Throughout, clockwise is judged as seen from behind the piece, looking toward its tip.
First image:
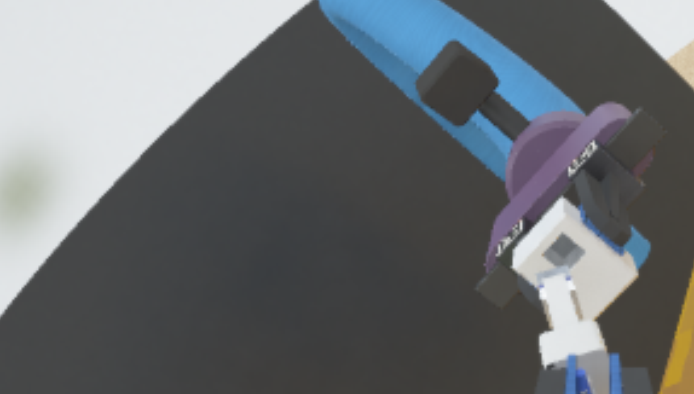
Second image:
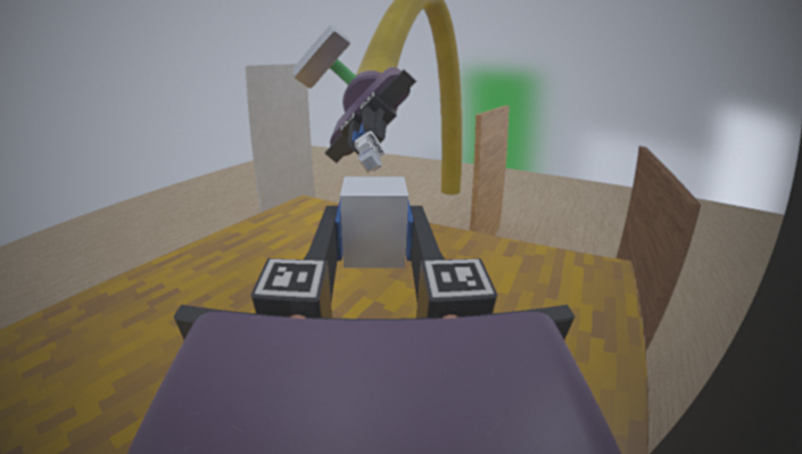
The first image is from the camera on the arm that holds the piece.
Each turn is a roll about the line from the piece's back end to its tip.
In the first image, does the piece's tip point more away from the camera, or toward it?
Away
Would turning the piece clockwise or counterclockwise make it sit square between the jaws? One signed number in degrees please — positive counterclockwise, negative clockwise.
-13
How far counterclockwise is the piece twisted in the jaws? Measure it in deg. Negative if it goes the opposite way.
13
